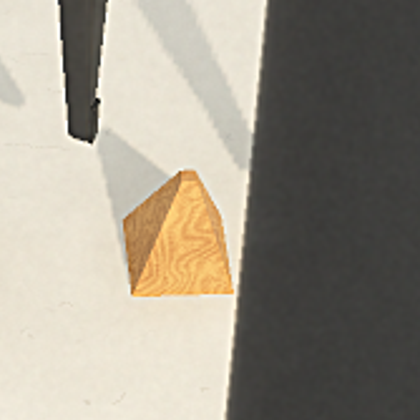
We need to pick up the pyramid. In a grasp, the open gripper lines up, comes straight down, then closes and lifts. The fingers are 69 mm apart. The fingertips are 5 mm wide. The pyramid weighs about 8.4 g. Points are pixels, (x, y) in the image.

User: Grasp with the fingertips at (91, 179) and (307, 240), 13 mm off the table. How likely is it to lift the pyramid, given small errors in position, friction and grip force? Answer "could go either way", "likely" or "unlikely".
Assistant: could go either way
